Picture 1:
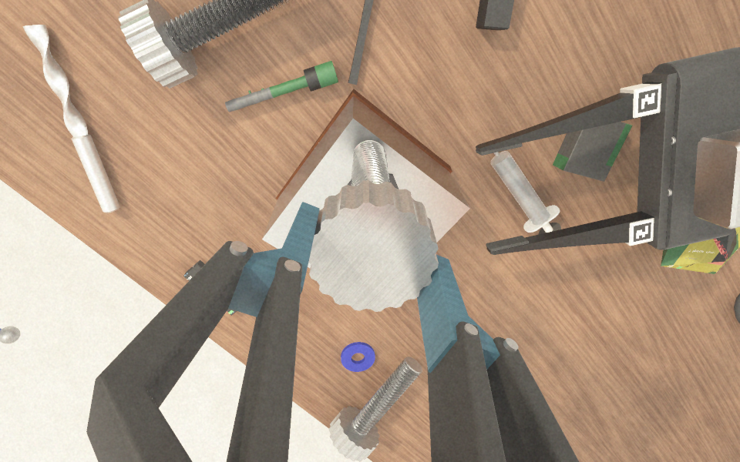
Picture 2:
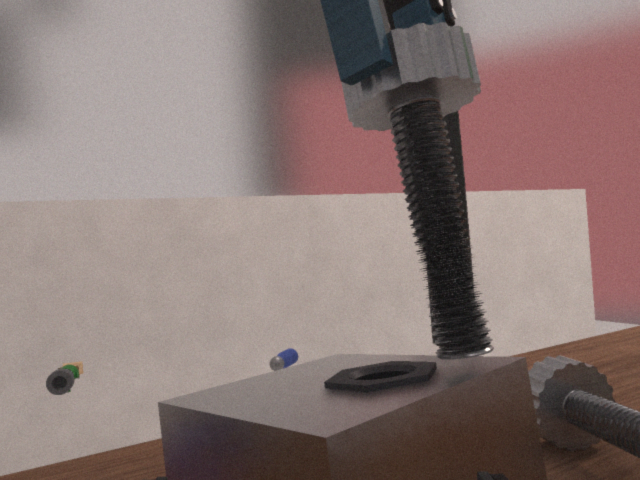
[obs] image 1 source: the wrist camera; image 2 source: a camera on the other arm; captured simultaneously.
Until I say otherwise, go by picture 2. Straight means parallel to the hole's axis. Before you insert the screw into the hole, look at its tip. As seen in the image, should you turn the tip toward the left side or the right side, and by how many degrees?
The left side, 2.3 degrees
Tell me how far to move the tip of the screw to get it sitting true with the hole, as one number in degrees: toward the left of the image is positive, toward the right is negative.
2.3°
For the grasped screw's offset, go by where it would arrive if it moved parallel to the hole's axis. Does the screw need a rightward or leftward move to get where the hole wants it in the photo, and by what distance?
Leftward, 29.3 mm
